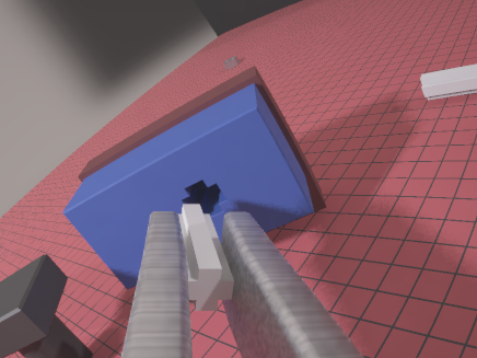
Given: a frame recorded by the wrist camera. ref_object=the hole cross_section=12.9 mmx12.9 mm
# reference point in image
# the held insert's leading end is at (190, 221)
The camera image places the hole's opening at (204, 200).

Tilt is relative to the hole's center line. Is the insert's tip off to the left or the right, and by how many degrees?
The left, 11°
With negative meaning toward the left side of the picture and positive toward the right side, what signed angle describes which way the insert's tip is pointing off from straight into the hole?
-11°
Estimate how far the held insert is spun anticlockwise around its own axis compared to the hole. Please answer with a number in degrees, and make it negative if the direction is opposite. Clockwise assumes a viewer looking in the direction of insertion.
-35
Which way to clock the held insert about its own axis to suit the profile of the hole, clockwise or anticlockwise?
Anticlockwise
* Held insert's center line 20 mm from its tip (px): (198, 254)
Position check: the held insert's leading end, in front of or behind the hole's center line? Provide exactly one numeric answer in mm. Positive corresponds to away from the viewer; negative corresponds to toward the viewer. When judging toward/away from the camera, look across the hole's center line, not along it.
+1.5
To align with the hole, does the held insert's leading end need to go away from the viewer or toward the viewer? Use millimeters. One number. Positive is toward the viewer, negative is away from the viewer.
+1.5
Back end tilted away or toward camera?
toward
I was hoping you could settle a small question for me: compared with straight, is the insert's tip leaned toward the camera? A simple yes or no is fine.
No
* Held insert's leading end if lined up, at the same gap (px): (200, 219)
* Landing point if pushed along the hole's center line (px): (194, 202)
